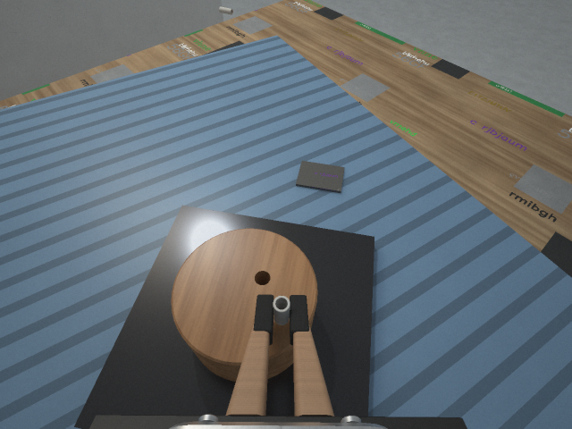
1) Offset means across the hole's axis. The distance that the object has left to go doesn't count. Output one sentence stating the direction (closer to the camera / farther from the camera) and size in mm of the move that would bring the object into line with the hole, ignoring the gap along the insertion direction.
Move it 19 mm farther from the camera.

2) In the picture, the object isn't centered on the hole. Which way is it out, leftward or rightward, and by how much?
Rightward, 7 mm
